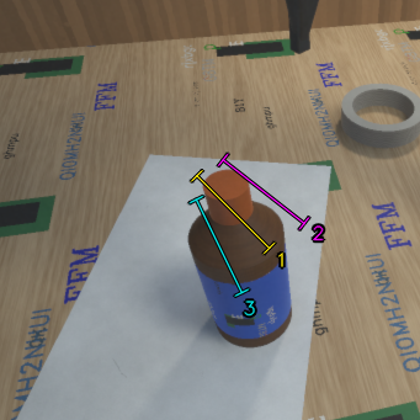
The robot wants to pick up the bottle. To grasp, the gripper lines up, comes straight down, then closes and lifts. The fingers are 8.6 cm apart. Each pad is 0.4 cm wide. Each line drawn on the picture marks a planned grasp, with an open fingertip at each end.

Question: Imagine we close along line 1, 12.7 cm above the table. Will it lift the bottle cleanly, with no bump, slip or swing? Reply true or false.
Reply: true
